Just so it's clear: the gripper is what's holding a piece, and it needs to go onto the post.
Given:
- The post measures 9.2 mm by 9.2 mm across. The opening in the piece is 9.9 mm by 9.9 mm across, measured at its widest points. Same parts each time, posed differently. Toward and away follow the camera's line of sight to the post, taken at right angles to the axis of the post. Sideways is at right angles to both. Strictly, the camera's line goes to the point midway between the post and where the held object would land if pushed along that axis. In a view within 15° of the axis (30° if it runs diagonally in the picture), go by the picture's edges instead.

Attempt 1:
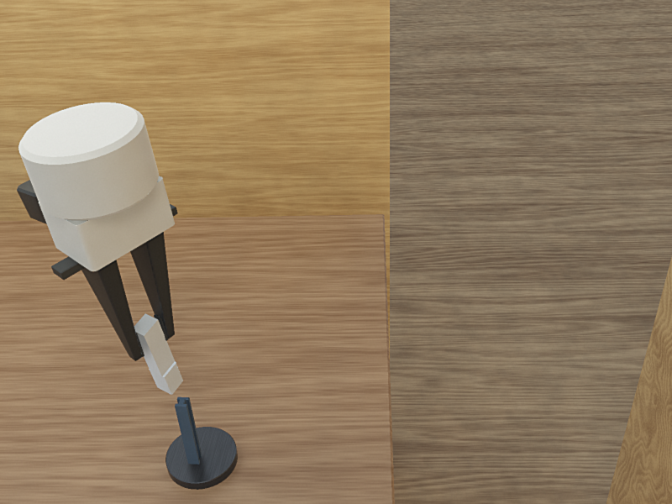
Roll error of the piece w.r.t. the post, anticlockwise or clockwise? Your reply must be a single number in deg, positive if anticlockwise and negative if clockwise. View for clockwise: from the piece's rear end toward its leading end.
-25
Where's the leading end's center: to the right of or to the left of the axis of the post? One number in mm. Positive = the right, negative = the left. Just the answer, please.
-5.3
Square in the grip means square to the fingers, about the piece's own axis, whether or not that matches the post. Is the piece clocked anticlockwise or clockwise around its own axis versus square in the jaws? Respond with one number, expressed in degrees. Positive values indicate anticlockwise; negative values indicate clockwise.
13
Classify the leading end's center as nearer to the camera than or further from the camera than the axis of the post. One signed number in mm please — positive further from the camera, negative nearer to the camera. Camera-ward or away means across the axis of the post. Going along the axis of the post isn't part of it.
6.4
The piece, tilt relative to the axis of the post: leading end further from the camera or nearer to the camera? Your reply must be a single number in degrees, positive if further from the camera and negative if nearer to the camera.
12
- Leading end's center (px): (170, 383)
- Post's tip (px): (181, 401)
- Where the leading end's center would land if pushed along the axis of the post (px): (173, 397)
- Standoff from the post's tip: 14.3 mm

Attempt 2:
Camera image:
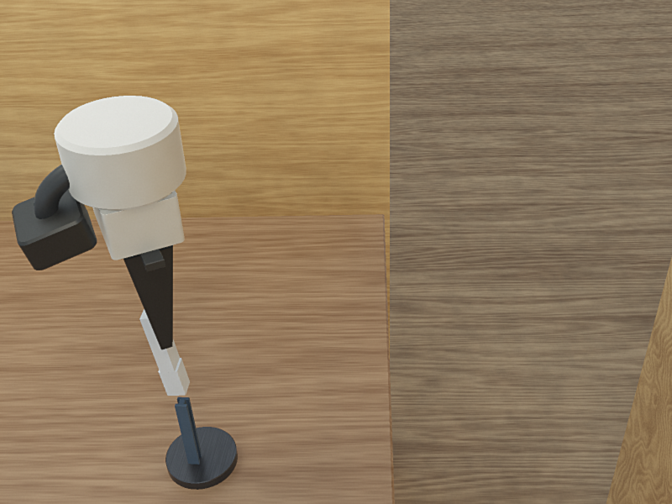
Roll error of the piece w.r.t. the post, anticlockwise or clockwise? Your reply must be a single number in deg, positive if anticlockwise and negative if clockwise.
1
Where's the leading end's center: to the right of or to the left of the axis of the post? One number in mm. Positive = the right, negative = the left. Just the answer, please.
-0.1
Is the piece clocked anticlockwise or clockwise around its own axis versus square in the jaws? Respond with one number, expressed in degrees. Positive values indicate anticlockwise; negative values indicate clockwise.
-29
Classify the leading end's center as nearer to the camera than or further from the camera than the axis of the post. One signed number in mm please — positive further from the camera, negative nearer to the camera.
3.4
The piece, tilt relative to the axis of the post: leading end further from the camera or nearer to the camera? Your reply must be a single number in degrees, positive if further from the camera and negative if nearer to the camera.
-2
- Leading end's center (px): (178, 388)
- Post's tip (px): (181, 401)
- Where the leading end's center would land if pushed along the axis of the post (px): (180, 397)
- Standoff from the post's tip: 10.1 mm

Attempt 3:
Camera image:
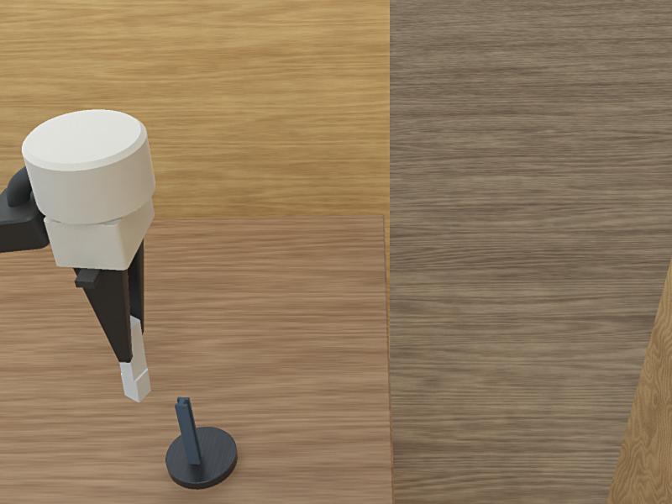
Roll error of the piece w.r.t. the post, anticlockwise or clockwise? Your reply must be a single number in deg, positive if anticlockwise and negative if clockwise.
-23
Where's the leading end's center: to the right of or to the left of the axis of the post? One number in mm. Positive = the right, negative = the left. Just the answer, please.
-29.7
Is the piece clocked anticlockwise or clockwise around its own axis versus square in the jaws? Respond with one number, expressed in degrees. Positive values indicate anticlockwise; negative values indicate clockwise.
-23
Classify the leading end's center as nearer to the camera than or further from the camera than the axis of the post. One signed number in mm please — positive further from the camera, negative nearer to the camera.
16.8
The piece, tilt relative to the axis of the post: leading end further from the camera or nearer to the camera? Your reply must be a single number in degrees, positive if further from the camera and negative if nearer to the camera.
7
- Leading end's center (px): (137, 392)
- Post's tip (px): (181, 401)
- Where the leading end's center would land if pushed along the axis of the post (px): (139, 396)
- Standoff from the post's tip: 4.8 mm

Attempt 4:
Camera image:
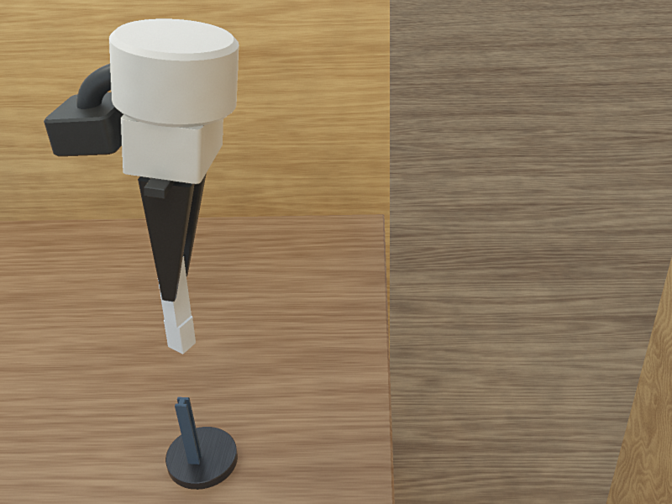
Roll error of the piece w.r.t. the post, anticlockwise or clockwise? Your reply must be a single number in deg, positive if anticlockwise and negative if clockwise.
-26
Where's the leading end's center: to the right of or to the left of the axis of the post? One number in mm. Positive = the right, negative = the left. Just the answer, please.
8.8
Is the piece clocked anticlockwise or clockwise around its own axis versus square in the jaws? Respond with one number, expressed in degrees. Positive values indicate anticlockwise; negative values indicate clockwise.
-27
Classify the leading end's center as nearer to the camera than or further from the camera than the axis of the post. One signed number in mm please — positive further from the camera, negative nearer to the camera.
-3.5
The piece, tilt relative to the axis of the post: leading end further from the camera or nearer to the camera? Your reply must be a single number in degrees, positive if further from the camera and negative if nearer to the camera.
2
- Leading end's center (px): (182, 344)
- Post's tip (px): (181, 401)
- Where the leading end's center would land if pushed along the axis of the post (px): (194, 401)
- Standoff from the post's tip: 58.7 mm

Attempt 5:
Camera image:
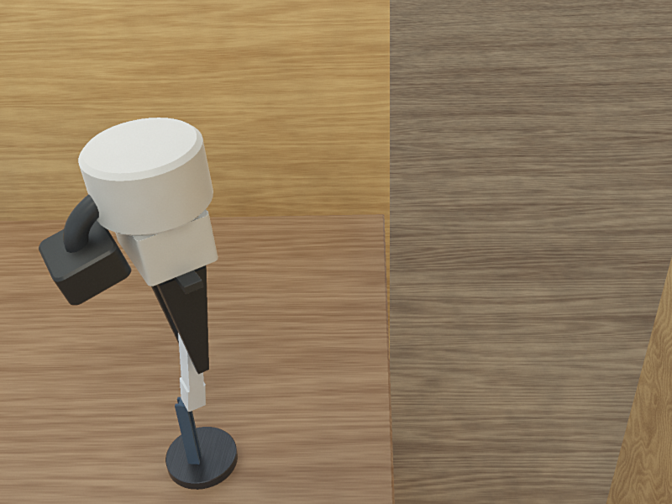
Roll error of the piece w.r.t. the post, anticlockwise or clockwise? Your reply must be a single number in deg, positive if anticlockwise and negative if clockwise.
37
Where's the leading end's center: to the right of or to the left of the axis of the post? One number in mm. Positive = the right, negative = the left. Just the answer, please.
8.4
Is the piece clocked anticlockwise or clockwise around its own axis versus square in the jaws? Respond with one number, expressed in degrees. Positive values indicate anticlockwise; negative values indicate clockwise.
0
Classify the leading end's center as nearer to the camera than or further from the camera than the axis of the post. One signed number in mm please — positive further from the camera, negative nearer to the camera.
-6.9
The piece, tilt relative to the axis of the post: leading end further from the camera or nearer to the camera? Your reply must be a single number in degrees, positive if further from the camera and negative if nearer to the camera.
10
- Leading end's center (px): (193, 401)
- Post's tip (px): (181, 401)
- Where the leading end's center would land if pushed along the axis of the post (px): (194, 404)
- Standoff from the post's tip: 3.8 mm

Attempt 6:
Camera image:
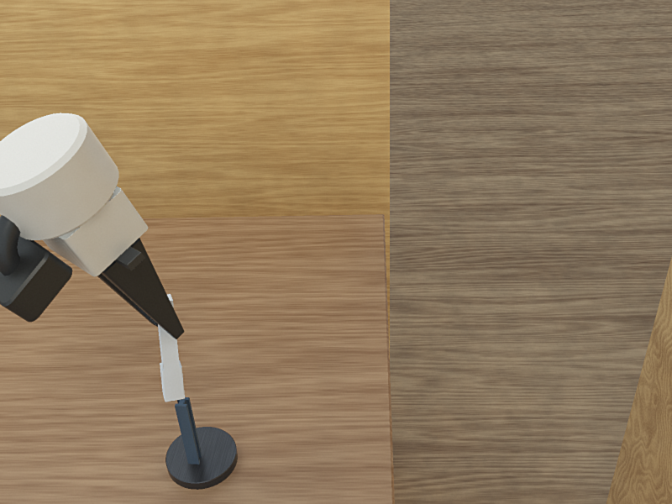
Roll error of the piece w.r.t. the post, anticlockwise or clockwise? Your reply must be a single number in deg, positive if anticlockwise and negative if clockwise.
25
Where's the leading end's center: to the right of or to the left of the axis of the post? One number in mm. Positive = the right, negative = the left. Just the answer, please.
-4.9
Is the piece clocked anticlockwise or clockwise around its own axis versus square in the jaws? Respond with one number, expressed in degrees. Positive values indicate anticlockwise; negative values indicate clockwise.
-26
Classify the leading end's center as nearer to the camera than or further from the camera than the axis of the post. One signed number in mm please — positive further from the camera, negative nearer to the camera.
-7.4
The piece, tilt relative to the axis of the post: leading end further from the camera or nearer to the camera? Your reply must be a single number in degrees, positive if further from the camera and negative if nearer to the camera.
-19
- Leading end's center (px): (173, 396)
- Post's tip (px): (181, 401)
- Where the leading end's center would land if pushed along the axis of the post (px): (177, 409)
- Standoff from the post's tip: 14.5 mm

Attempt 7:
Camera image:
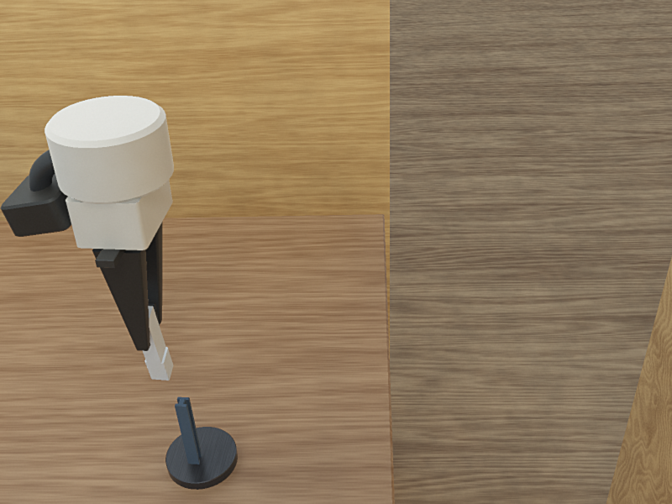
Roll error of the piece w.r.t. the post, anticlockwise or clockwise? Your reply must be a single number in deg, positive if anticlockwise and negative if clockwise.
0
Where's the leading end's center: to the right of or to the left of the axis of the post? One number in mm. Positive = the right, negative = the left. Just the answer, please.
-9.1
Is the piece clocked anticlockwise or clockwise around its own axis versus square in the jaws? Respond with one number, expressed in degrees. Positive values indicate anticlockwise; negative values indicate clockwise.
0
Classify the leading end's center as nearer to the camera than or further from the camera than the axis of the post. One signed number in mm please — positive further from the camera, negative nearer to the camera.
28.2
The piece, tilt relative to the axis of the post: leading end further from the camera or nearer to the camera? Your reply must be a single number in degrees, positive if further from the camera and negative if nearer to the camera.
13
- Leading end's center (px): (162, 371)
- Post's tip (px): (181, 401)
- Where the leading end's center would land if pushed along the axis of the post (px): (164, 378)
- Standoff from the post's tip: 7.7 mm

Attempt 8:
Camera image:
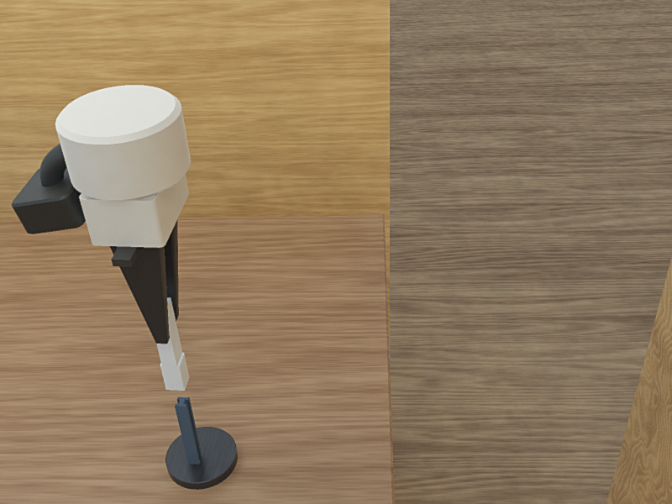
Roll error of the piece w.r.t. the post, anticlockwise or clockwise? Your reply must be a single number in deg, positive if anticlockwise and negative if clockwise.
0
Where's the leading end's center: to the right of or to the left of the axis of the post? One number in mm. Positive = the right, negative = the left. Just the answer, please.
0.0
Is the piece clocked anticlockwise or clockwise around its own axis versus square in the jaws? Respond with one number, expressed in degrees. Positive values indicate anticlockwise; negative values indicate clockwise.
0
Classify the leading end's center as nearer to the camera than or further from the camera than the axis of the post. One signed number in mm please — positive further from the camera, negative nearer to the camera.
0.0
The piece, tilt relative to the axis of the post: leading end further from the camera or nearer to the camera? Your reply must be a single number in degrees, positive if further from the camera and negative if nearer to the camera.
0
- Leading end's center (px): (177, 383)
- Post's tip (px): (181, 401)
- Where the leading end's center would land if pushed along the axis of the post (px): (181, 401)
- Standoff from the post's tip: 19.2 mm
